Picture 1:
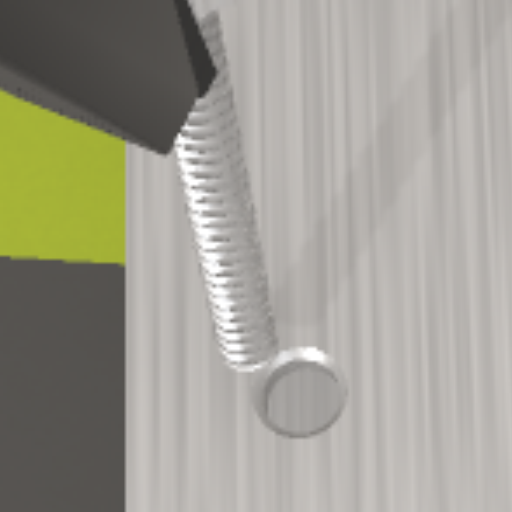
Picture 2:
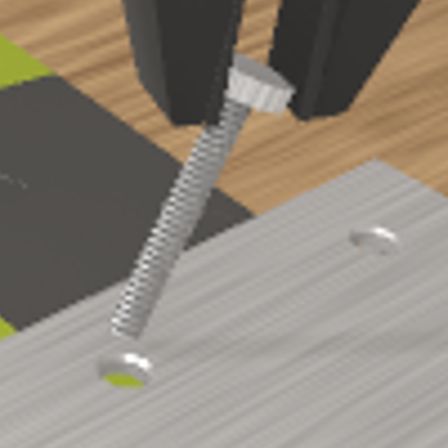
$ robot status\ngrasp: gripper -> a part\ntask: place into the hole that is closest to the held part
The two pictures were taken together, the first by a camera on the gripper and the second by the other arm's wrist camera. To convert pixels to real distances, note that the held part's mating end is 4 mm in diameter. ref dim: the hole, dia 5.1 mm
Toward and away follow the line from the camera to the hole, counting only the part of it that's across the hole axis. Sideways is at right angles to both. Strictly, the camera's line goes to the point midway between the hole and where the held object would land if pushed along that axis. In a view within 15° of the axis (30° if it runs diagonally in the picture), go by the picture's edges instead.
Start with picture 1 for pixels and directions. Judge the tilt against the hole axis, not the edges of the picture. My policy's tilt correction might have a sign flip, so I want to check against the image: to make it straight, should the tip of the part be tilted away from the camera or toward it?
The tip should be tilted away from the camera.
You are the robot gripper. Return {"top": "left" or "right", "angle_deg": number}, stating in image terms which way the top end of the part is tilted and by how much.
{"top": "right", "angle_deg": 11}
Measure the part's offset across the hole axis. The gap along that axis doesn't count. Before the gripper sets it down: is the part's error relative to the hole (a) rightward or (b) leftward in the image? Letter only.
b
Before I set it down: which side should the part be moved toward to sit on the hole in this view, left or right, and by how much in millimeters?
Right, 2 millimeters
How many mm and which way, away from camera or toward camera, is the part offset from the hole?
3 mm away from the camera.
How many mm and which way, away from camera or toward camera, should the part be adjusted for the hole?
3 mm toward the camera.
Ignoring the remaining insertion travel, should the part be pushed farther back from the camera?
No.
